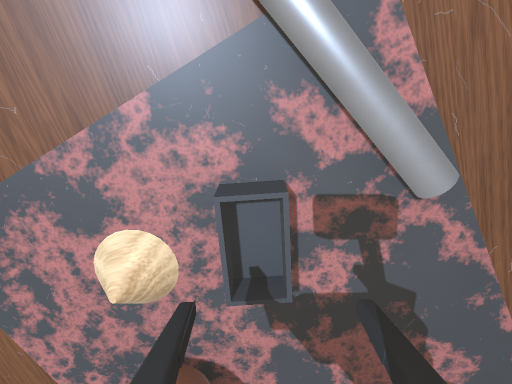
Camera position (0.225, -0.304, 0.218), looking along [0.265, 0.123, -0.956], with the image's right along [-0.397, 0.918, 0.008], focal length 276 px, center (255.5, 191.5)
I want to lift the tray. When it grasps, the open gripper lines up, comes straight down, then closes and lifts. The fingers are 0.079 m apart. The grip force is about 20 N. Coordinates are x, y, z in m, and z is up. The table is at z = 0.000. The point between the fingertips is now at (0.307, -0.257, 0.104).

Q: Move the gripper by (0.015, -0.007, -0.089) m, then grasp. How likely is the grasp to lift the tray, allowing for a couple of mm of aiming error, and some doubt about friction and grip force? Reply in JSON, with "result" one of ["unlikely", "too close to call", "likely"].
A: {"result": "likely"}
